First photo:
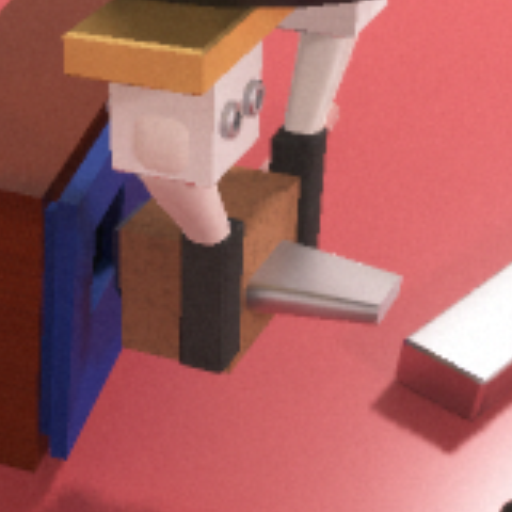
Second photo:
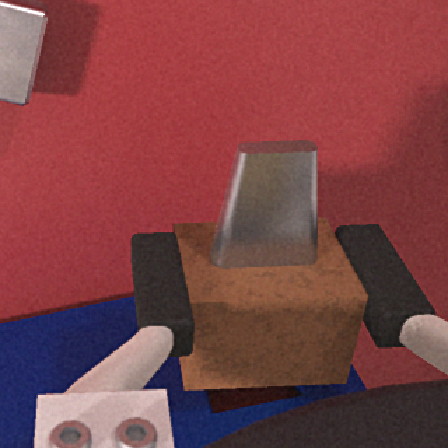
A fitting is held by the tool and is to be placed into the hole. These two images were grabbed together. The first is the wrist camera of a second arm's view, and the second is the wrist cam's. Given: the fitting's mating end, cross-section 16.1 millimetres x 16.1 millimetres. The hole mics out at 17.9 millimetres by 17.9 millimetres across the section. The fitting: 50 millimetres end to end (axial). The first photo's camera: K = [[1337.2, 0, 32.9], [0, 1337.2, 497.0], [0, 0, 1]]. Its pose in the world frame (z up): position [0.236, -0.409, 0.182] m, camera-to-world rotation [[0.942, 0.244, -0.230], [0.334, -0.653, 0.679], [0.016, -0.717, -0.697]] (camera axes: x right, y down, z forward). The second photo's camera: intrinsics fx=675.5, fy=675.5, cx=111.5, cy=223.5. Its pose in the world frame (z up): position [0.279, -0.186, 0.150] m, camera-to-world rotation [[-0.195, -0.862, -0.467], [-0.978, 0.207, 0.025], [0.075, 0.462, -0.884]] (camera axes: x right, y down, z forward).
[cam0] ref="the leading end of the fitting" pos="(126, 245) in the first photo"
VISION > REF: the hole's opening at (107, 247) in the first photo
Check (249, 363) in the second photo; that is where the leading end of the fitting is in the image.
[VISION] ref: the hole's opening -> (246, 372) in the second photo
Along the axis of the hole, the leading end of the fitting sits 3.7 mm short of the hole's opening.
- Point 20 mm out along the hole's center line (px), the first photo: (211, 269)
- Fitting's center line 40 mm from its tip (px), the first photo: (334, 288)
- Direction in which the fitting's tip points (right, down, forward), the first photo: [-0.87, -0.27, 0.41]
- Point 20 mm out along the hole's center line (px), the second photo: (236, 294)
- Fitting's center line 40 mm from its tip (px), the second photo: (270, 197)
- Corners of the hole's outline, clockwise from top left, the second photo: (196, 354), (276, 337), (302, 393), (213, 411)
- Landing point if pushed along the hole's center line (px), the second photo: (251, 377)
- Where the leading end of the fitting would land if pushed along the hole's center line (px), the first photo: (107, 241)
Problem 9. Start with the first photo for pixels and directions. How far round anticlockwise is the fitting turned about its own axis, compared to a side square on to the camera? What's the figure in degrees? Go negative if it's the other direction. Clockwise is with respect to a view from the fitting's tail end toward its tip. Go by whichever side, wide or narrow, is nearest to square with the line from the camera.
+31
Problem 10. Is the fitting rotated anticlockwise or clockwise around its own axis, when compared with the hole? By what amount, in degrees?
Clockwise, 3°
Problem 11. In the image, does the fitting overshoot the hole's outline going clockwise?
Yes.
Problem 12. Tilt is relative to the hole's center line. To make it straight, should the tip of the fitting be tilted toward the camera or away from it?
The tip should be tilted 11° toward the camera.
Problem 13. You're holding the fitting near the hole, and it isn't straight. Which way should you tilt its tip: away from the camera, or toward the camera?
toward
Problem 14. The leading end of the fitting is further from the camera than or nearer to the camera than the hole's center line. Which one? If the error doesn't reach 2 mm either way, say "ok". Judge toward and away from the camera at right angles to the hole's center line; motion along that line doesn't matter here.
ok
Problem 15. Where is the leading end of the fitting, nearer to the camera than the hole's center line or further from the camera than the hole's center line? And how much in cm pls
Nearer, 0.14 cm
